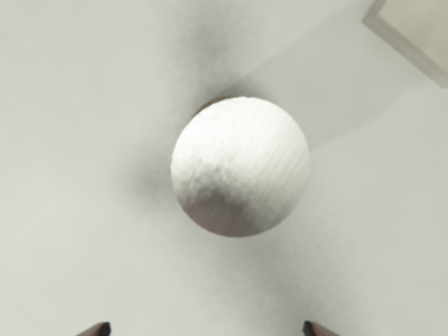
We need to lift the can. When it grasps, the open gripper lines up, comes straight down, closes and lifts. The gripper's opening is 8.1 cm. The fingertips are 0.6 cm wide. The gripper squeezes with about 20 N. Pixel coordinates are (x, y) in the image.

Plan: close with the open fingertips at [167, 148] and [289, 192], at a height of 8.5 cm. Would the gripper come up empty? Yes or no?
No
